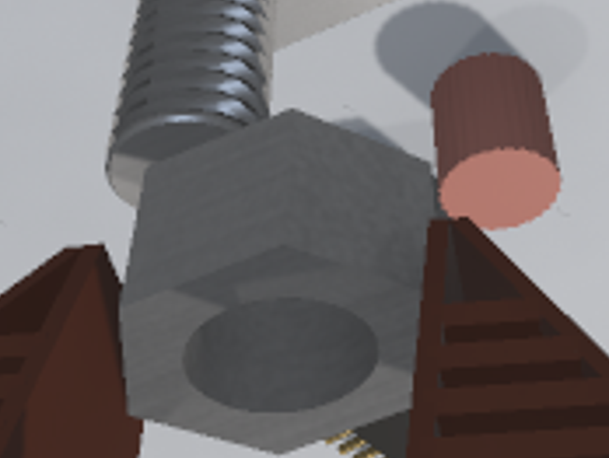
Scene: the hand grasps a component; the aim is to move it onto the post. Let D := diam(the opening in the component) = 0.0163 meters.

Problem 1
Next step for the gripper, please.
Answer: Move the component 10 mm to the left and 3 mm away from the viewer. Then push it straight on.

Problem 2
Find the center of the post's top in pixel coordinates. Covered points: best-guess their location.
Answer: [185, 172]

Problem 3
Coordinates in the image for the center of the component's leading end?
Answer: [289, 215]

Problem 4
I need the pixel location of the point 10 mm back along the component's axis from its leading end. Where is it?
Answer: [284, 316]

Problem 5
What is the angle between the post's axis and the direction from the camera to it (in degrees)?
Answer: 51°

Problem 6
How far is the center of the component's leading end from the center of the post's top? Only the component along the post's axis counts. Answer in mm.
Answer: 7 mm

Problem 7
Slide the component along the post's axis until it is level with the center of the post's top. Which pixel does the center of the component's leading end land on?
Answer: [292, 155]
